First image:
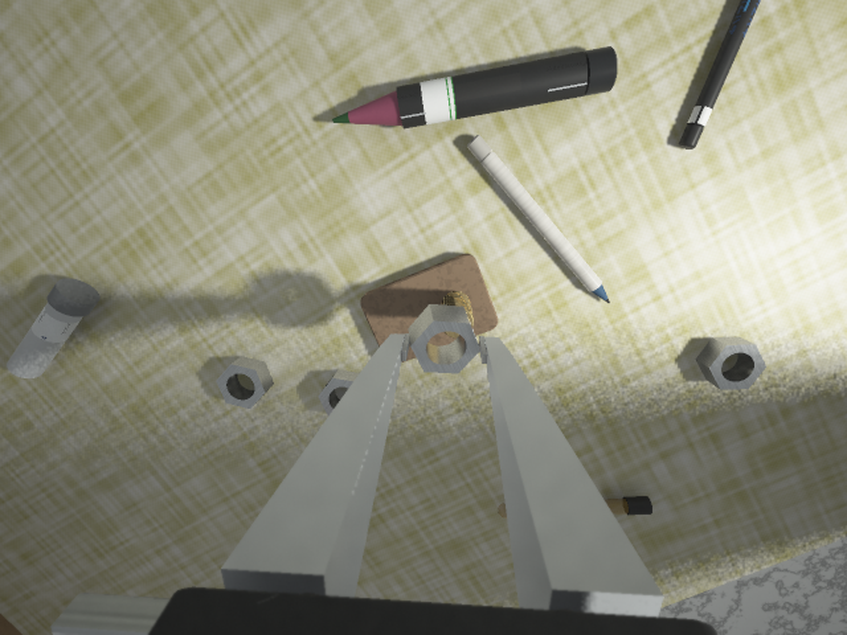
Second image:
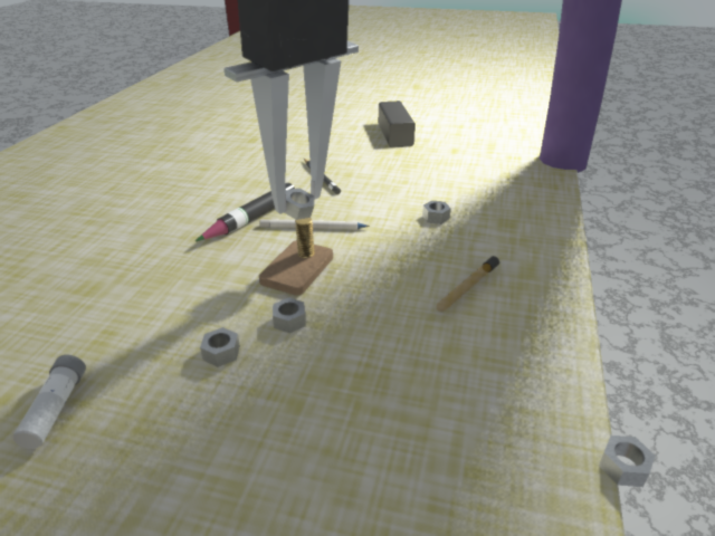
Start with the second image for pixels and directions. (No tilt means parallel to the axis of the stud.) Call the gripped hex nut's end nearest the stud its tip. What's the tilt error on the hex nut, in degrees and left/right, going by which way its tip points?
17° left

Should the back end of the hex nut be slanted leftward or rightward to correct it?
It should be slanted leftward.

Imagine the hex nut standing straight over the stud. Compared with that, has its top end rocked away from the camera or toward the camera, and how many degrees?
Toward the camera, 8 degrees.

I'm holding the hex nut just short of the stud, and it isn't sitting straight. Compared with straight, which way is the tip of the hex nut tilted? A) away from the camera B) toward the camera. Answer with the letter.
A

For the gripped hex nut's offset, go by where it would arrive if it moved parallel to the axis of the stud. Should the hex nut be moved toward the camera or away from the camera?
away from the camera

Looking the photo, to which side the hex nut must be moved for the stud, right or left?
Right
